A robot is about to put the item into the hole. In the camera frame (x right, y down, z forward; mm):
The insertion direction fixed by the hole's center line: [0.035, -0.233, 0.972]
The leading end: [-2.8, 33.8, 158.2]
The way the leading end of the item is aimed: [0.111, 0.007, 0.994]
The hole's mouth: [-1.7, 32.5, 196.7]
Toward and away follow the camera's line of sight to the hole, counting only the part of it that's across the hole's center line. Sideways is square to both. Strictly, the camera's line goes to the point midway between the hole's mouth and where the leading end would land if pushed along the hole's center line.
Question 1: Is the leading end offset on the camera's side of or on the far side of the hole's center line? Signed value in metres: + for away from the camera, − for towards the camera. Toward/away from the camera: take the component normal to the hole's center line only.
-0.008
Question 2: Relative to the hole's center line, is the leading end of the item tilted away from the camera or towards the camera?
away
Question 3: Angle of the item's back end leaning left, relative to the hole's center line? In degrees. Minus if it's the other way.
+6
